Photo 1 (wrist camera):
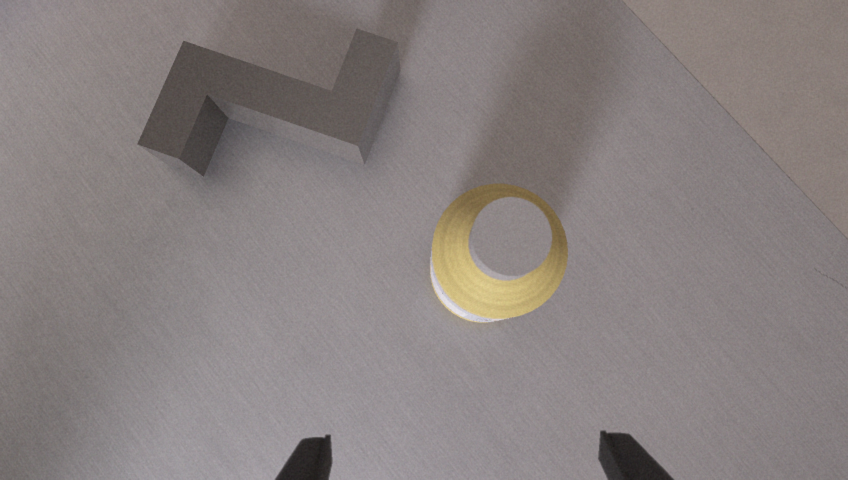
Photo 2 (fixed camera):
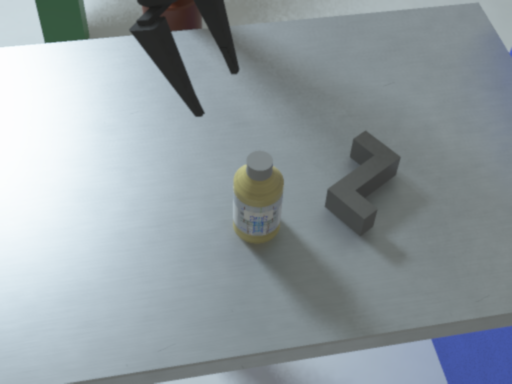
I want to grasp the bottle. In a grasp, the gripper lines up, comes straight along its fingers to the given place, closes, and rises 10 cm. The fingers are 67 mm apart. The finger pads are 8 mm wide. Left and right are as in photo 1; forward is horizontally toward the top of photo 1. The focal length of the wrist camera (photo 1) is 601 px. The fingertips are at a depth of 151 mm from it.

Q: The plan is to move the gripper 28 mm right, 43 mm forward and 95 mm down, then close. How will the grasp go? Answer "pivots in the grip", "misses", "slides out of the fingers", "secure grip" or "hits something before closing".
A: slides out of the fingers

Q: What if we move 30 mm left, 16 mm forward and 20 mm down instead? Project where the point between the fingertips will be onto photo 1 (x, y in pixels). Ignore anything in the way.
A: (354, 374)

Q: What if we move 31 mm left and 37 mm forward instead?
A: (346, 296)
